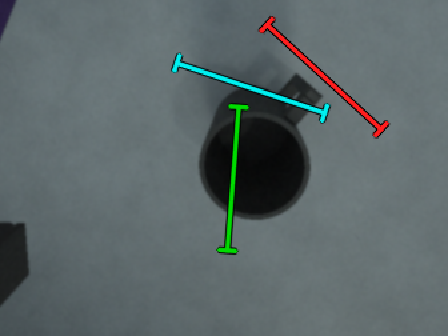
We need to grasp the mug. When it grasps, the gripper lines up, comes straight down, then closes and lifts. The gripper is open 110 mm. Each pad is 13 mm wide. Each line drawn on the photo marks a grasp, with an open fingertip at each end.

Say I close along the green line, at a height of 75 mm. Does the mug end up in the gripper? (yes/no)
no
